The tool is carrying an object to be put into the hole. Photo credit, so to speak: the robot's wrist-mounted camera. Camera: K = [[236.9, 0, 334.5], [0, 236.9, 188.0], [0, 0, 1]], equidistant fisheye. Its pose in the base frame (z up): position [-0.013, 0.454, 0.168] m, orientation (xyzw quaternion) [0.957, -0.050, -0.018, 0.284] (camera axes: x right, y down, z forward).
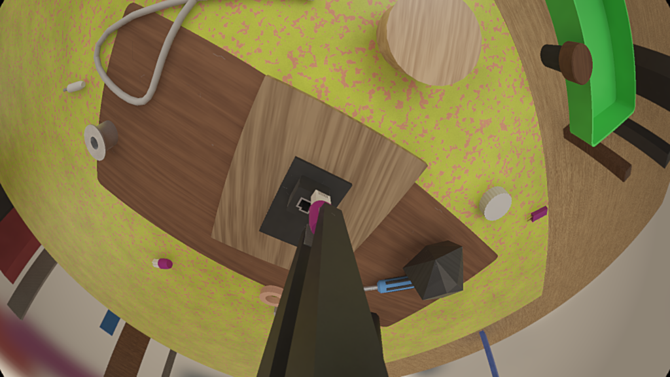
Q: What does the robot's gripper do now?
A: Tilt the object's back end 5° to the left, pivoting on its tip. Twist it 3° anticlockwise, as seen from its back end. Shift the object 0.9 cm to the left and 1.3 cm further from the camera. Then push it straight in.
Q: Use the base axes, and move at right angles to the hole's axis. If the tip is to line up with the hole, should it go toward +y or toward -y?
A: -y
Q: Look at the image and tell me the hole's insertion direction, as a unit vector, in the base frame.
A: [0.00, 0.00, -1.00]
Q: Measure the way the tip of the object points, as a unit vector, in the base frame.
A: [-0.08, 0.00, -1.00]
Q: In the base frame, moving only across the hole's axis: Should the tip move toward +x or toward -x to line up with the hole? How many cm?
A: 1.2 cm -x
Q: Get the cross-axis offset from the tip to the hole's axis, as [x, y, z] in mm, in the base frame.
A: [-11.8, -10.2, 0.0]
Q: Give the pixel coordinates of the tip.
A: (320, 196)
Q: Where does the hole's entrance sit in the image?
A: (307, 205)
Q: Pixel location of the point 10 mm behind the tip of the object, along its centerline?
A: (321, 204)
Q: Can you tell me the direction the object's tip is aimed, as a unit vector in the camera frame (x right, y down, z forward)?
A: [-0.08, -0.54, 0.84]
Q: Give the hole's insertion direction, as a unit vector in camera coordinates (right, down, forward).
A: [0.01, -0.55, 0.84]
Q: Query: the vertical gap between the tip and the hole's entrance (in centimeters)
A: 0.4
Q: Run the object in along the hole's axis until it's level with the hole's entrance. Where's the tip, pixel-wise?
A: (320, 193)
